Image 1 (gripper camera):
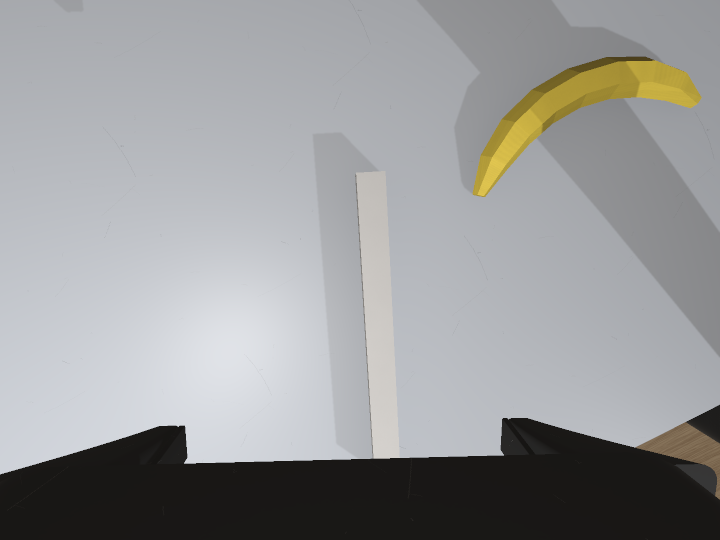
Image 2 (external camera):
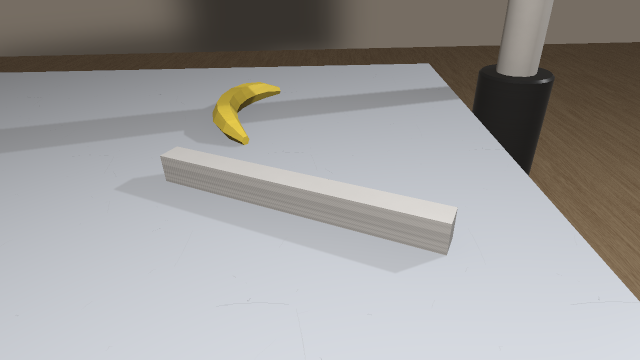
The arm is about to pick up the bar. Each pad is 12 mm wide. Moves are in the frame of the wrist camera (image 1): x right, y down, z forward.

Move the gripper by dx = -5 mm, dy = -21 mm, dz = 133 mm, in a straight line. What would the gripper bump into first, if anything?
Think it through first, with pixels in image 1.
Path of the gripper's tip: (346, 437) to (345, 324)
Height above the table: 161 mm to 27 mm
Nothing is in the way.
Answer: Nothing
